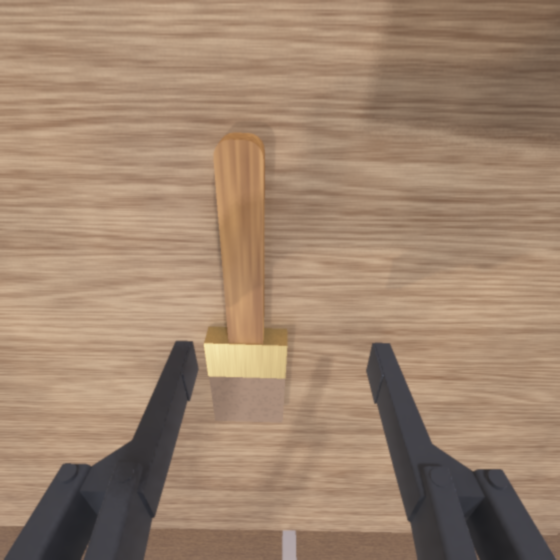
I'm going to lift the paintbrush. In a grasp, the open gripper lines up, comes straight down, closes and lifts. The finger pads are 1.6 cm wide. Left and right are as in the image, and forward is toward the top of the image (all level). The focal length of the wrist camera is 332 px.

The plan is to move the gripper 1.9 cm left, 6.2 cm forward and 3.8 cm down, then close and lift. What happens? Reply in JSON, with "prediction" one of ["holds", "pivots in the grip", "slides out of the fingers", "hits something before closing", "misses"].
{"prediction": "holds"}
